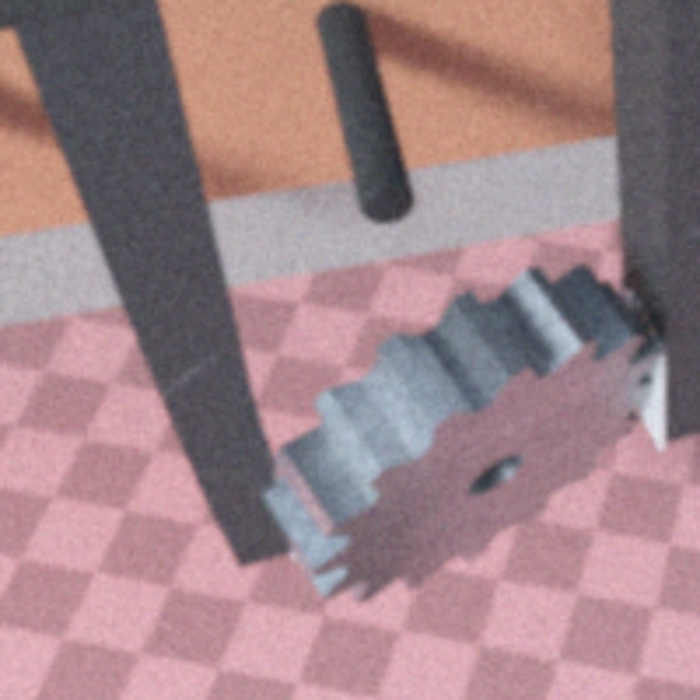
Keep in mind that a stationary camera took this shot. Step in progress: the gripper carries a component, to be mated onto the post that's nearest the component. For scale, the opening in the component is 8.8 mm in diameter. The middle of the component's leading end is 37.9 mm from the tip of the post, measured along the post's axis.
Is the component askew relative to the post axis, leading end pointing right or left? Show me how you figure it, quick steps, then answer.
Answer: Leading end at (444, 402)
10 mm back along its center line: (484, 458)
If it were straight, that would be at (458, 458)
The difference has a component of 25.1 px right
At about 7.54 px/mm, that's 25.1 / 7.54 = 3.3 mm
Its rear end leans asin(3.3 / 10) = 19° that way, so its leading end points left
Final answer: Left
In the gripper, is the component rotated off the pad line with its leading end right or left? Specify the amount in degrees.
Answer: Left, 15 deg
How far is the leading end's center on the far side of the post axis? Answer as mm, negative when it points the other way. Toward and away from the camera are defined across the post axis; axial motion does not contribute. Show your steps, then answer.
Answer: Leading end at (444, 402), post at (388, 206)
Gap along the axis ≈ 37.9 mm
Pushed straight on, it lands at (395, 212)
Its miss has a component of 7.1 px away from the camera
Scale that way ≈ 4.93 px/mm
Offset = 7.1 / 4.93 = 1.4 mm
Final answer: +1.4
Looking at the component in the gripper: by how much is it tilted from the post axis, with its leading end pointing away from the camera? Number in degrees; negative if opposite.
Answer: -17
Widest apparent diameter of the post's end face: 46 px
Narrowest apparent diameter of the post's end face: 33 px
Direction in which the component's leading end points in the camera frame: [-0.58, -0.77, 0.28]
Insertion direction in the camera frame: [-0.27, -0.75, 0.60]
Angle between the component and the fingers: 109 deg
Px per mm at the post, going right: 6.8
